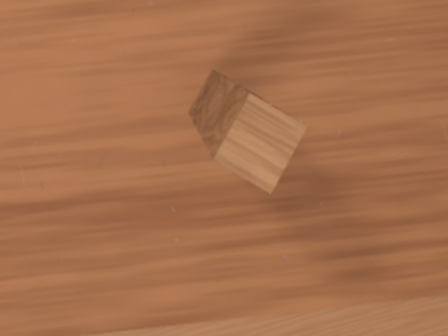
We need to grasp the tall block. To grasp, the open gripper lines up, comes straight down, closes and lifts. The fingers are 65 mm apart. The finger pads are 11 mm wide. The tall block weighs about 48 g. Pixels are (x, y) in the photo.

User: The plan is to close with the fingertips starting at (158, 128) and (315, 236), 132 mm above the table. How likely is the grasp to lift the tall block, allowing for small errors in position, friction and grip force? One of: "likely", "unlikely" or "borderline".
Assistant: unlikely
